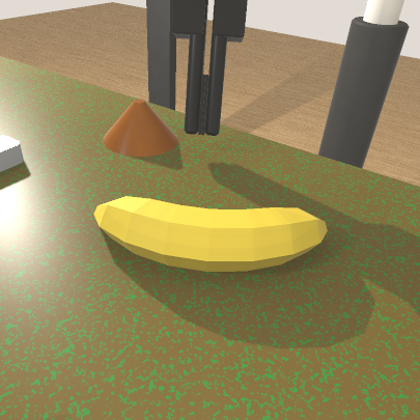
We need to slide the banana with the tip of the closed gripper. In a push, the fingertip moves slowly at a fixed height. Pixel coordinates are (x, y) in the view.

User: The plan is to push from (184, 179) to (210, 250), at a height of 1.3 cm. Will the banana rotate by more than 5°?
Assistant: Yes.
